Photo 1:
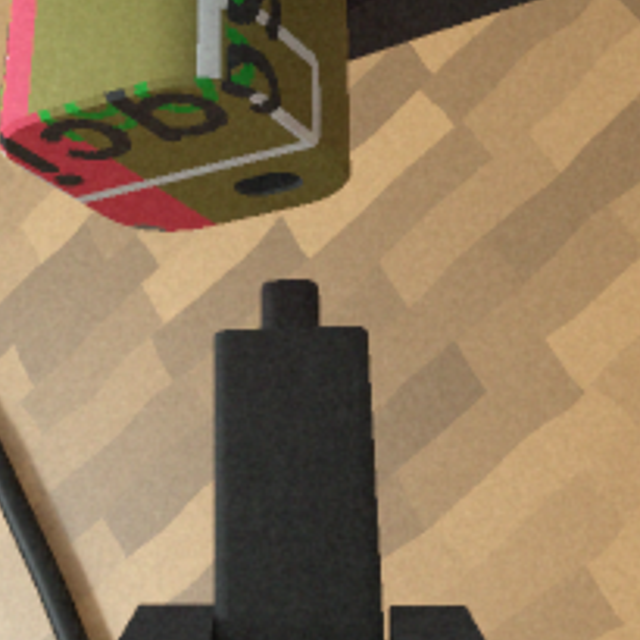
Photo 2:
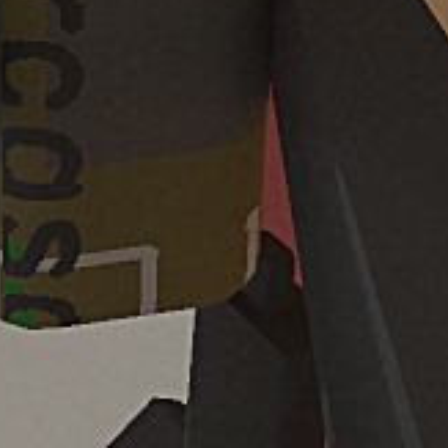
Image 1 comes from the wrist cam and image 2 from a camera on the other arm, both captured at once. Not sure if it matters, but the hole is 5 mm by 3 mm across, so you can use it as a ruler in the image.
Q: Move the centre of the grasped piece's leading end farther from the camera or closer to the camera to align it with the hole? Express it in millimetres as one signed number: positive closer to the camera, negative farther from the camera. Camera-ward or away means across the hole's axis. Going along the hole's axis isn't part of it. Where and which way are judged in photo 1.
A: 8

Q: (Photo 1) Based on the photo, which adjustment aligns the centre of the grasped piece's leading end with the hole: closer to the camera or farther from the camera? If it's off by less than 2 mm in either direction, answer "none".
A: Closer

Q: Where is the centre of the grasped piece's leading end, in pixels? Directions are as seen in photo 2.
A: (271, 248)

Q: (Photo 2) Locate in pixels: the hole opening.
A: (188, 237)

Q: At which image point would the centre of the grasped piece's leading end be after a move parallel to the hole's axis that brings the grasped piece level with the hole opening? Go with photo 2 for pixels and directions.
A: (274, 199)

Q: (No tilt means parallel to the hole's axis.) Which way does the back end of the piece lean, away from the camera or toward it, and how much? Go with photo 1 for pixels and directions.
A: Toward the camera, 4 degrees.

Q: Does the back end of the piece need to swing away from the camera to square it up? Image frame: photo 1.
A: Yes

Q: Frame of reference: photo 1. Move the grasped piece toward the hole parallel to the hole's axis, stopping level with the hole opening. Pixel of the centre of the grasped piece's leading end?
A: (289, 225)

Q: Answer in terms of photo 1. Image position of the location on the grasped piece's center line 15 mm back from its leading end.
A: (294, 474)

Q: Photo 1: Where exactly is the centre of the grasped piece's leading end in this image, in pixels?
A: (289, 286)

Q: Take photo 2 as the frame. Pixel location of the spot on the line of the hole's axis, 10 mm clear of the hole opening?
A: (184, 335)

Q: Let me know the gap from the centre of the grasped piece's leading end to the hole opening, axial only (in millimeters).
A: 5

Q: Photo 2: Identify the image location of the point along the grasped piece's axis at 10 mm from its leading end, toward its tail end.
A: (261, 347)

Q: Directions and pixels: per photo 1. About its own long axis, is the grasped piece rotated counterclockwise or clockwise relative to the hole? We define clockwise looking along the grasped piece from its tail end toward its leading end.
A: Clockwise

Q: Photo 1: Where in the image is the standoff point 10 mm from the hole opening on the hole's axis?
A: (268, 311)

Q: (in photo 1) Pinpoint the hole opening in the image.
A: (268, 184)

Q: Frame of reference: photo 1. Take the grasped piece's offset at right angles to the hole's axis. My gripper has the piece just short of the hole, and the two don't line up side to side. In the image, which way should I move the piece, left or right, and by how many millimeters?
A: Left, 2 mm

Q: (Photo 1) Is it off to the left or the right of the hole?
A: right

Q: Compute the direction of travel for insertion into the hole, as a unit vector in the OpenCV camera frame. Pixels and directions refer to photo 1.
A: [-0.01, -0.89, 0.45]
